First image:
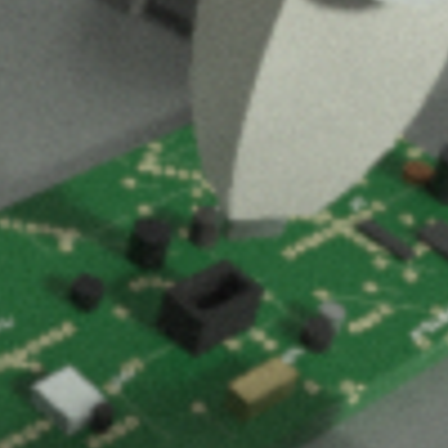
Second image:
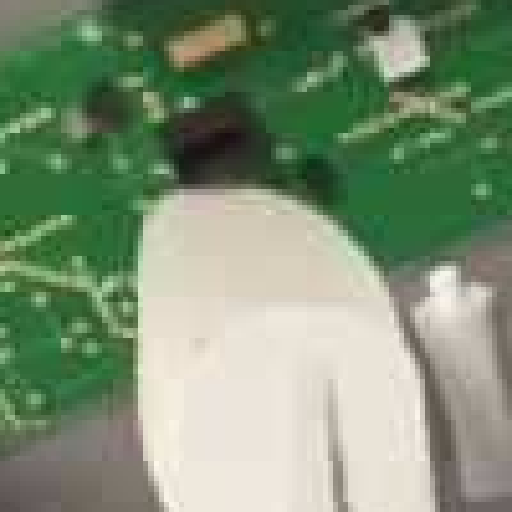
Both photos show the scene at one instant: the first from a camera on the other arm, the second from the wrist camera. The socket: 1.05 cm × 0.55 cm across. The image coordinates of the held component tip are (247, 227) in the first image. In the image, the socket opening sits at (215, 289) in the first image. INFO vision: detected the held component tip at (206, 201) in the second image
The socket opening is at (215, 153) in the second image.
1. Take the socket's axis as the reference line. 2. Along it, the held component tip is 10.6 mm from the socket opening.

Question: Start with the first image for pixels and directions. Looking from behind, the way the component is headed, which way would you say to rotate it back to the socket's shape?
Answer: Counterclockwise.
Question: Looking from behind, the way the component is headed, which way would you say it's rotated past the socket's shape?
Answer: Clockwise.
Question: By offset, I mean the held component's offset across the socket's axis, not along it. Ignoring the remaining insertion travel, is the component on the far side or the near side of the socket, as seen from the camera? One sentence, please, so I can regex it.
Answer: It is on the far side.
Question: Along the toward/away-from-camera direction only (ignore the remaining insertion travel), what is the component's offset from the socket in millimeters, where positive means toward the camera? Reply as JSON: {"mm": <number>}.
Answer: {"mm": -2.9}
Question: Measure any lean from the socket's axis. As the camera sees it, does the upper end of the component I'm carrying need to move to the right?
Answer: No
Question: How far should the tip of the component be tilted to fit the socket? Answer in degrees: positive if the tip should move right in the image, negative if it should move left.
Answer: +2°
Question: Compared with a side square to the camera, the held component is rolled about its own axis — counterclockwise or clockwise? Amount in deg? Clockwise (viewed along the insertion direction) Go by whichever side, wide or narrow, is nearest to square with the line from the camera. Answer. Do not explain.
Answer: counterclockwise, 35 deg
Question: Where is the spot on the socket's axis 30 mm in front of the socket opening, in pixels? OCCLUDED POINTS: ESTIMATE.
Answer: (263, 127)
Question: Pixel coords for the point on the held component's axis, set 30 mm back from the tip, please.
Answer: (307, 62)
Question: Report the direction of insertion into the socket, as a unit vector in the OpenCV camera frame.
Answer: [-0.09, 0.76, 0.64]
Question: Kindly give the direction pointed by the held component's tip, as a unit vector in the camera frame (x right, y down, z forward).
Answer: [-0.12, 0.74, 0.66]
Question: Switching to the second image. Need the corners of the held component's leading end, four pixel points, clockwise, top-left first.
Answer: (172, 187), (242, 184), (240, 214), (171, 218)
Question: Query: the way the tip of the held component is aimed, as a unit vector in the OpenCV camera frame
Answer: [-0.22, -0.63, 0.75]
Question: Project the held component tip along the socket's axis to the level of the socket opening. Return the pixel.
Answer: (193, 163)
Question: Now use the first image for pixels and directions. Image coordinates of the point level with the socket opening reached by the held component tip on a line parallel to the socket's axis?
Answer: (230, 281)
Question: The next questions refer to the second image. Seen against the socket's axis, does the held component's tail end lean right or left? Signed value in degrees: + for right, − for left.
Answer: 0
